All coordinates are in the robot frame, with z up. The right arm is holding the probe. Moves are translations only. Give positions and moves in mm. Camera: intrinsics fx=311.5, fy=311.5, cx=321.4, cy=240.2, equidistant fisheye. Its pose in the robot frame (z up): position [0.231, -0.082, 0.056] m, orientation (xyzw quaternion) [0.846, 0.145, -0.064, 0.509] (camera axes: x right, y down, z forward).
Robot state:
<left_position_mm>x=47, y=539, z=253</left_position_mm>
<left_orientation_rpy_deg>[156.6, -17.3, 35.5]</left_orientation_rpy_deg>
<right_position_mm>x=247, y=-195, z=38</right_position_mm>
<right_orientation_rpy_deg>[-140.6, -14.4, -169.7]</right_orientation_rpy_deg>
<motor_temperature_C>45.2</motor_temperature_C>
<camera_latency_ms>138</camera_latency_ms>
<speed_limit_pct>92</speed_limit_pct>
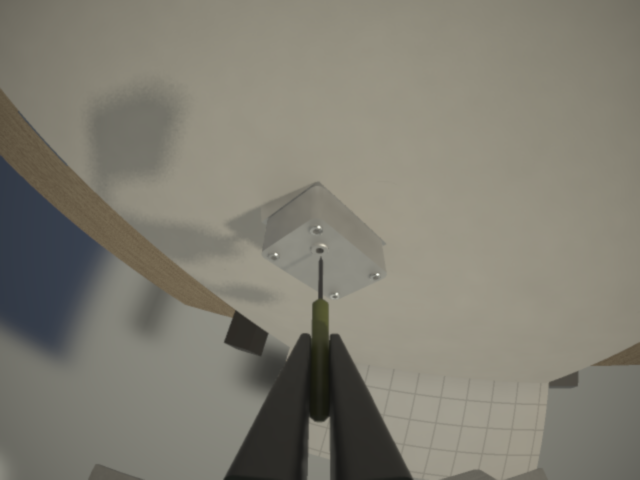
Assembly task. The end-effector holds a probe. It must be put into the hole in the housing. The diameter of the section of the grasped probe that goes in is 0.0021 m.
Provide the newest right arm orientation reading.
[-140.6, -14.4, -169.7]
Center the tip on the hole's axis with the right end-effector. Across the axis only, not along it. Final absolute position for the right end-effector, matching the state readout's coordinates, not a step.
x=246, y=-195, z=38
